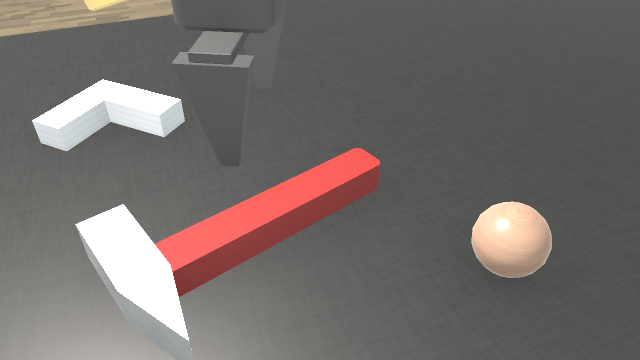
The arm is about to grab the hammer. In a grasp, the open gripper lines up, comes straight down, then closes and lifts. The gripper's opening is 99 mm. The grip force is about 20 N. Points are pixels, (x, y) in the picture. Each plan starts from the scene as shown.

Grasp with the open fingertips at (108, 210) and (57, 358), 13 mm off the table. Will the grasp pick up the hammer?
No

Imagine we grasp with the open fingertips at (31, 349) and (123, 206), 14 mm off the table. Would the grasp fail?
Yes.
